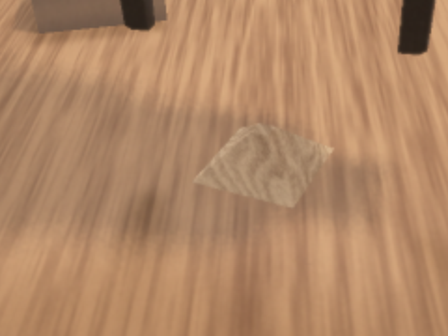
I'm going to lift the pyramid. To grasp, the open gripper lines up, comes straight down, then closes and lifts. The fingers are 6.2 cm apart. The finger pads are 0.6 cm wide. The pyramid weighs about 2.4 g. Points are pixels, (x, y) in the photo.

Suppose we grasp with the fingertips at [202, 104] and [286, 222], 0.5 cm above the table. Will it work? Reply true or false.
false
